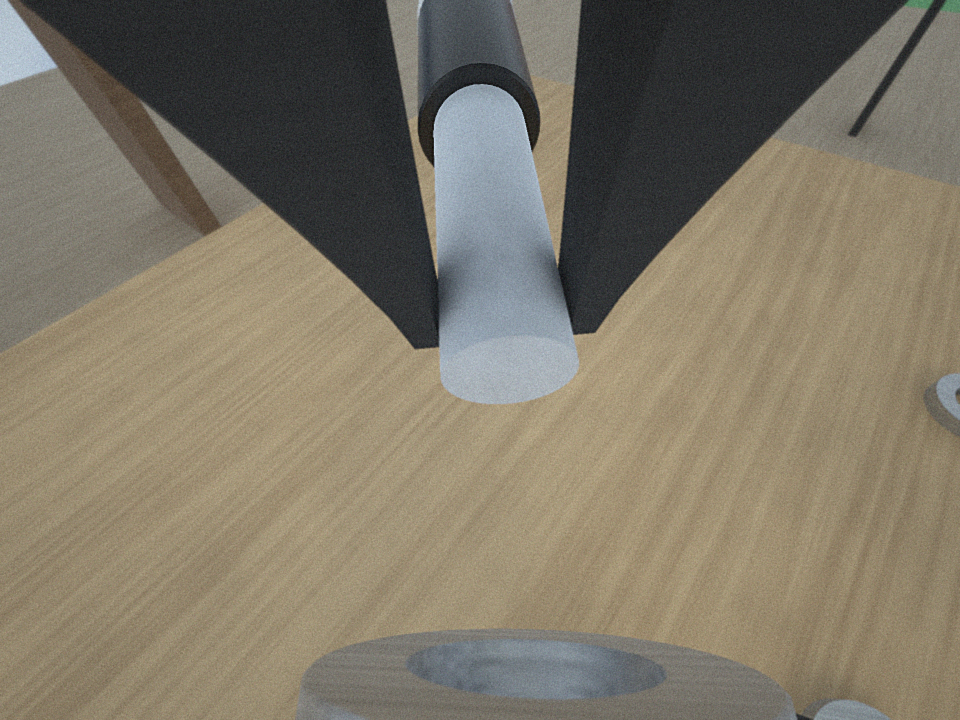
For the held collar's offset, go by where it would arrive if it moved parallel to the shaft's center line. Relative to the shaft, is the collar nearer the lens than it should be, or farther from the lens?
Nearer

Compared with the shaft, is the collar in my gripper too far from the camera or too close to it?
It's too close to the camera.

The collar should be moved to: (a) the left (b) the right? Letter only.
b

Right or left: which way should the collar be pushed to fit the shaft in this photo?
It should be pushed to the right.

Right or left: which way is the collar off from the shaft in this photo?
It's off to the left.

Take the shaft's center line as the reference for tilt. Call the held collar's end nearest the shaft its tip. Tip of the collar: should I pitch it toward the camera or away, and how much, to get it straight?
Away, 5.0°

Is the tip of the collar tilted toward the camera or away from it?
toward

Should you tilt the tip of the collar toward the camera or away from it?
away

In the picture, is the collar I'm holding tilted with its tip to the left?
No

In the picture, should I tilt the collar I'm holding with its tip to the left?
Yes
